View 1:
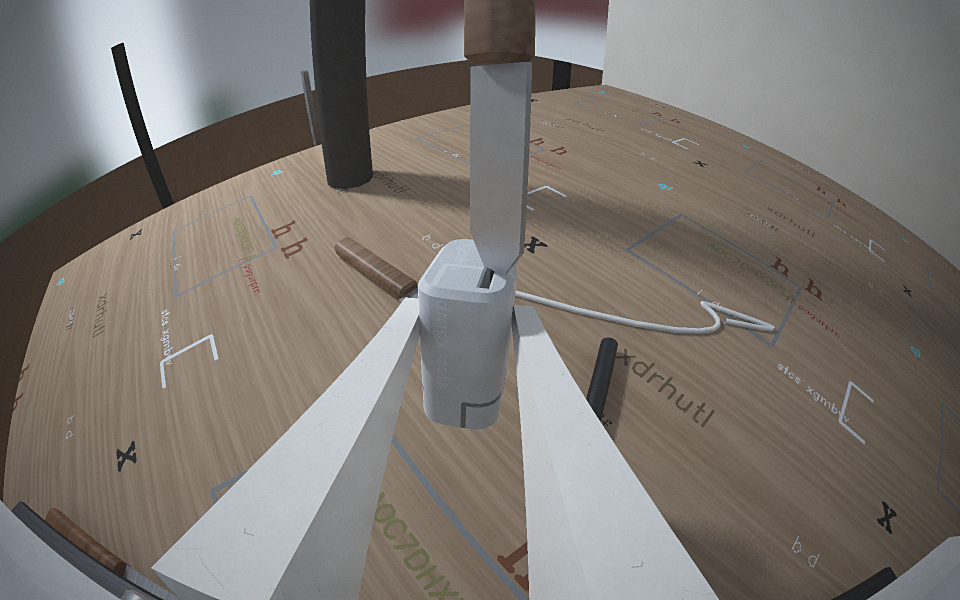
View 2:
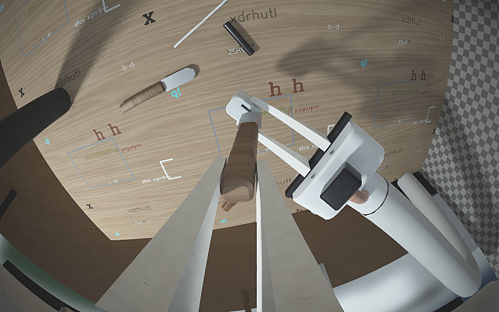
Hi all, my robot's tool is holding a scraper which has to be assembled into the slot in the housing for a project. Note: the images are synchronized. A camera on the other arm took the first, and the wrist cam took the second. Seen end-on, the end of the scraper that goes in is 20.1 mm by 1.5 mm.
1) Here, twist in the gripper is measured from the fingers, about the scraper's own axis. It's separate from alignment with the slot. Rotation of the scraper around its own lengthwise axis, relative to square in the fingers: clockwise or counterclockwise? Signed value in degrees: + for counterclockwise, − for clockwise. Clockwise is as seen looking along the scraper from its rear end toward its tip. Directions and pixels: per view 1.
11

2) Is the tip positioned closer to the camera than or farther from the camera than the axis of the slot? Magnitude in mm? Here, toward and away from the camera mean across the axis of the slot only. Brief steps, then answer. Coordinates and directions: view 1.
View 1: tip at [494, 270], slot at [490, 269]
View 2: tip at [252, 111], slot at [249, 111]
Let g be the gap along the axis, d the offset away from view 1's camera, and s the offset to the right in view 1
s ≈ 1.1 mm
In view 1 it looks -0.1 mm out along the axis: 0.91 g + 0.42 d = -0.1
In view 2 it looks 2.7 mm across the axis (right is positive): -0.92 d + 0.4 s = 2.7
Solving: g = 1.0 mm, d = -2.5 mm
Final answer: closer, 2.5 mm

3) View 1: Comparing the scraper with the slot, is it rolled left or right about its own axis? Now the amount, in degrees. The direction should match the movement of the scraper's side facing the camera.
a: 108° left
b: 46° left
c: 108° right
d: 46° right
d
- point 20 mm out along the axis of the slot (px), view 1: [494, 196]
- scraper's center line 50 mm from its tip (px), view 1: [498, 69]
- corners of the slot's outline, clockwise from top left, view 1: [491, 254], [499, 255], [488, 287], [479, 286]
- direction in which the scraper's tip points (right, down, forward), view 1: [-0.01, 0.88, 0.47]
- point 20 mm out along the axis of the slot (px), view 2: [248, 116]
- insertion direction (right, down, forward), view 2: [0.05, -0.43, 0.90]
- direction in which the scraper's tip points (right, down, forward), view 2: [0.08, -0.45, 0.89]
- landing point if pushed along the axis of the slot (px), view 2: [252, 111]
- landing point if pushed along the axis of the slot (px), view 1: [493, 273]

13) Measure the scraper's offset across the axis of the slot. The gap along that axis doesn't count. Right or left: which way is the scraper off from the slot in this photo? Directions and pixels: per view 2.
It's off to the right.

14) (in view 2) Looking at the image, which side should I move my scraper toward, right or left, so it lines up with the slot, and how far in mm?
Left, 2.7 mm

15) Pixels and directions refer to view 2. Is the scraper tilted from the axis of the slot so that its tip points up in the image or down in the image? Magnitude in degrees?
up, 1°
